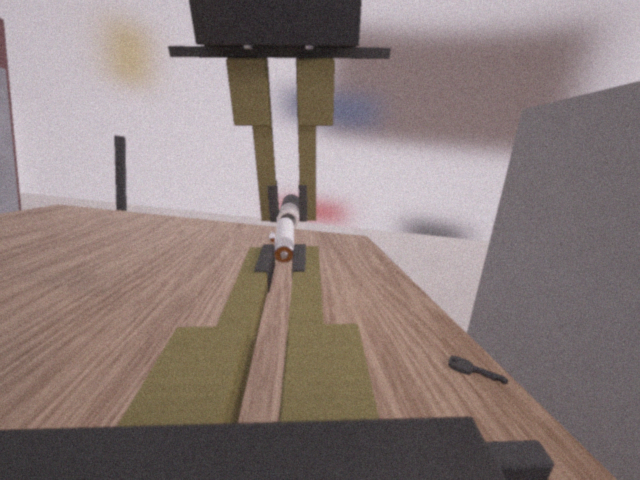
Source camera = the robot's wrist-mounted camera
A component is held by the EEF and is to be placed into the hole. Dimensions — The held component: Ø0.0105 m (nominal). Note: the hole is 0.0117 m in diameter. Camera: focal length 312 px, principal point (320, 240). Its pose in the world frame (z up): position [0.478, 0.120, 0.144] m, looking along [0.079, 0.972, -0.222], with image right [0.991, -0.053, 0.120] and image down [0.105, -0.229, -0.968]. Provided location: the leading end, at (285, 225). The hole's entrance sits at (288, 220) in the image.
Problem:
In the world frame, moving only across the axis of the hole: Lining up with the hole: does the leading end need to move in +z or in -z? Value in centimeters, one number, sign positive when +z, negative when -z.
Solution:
-0.64
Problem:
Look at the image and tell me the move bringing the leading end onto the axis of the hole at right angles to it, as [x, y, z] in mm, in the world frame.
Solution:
[0.7, 1.1, -6.4]
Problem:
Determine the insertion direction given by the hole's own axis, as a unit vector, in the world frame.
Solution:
[0.00, 0.99, 0.17]
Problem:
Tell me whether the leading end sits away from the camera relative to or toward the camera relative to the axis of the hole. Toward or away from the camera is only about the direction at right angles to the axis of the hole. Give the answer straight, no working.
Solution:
toward
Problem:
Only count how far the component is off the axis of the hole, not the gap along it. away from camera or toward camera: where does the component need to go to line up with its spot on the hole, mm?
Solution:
away from camera, 6.4 mm
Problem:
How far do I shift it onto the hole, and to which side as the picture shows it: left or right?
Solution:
1.3 mm to the right
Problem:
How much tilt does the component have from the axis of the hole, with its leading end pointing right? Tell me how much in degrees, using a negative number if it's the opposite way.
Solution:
-3
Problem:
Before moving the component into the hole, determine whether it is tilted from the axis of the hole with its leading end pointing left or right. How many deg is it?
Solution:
left, 3°
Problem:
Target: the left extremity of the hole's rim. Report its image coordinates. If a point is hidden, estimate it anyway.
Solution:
(280, 219)
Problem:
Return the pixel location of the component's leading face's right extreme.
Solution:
(292, 226)
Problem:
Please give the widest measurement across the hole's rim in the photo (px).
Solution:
16 px
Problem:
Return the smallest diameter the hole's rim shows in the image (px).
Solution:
15 px
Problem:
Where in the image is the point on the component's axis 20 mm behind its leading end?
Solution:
(284, 237)
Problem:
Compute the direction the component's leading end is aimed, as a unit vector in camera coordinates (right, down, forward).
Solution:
[-0.09, -0.39, 0.92]
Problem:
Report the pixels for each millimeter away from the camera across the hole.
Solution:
1.3
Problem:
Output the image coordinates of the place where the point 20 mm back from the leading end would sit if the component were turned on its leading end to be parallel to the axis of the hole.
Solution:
(282, 236)
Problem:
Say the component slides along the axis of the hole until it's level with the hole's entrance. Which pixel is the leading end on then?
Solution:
(287, 212)
